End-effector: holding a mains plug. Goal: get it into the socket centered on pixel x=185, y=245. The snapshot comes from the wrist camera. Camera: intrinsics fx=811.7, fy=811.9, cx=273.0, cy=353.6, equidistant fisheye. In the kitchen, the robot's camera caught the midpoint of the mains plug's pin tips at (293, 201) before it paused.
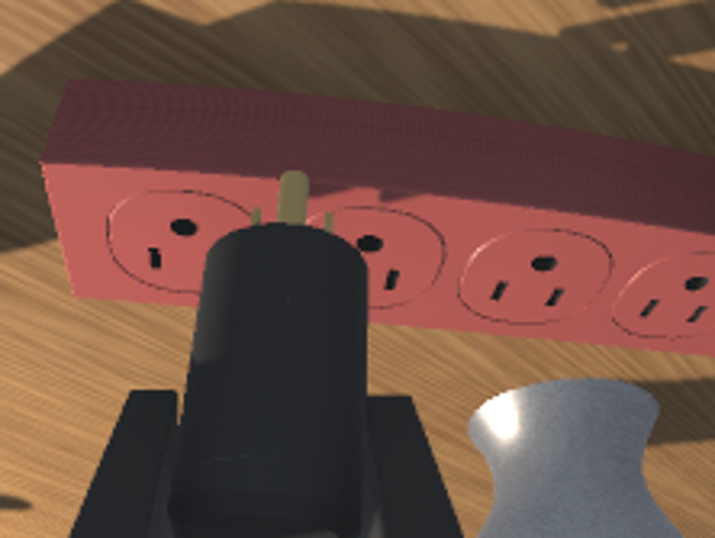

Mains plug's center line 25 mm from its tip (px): (283, 321)
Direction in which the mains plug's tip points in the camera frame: [0.08, -0.85, 0.52]
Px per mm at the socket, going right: 5.0
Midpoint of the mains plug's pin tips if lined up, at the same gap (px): (182, 263)
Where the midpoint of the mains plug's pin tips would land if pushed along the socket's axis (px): (295, 182)

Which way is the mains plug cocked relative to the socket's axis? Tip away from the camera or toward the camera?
Away

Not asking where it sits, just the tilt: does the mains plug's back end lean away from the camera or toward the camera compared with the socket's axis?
Toward

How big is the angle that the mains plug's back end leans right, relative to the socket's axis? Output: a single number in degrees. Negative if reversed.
-1

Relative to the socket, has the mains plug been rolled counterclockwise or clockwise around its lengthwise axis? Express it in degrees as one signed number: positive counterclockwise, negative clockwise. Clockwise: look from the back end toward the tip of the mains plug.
3

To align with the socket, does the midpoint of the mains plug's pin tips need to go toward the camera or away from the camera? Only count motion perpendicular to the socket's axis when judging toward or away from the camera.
Away
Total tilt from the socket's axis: 2 degrees
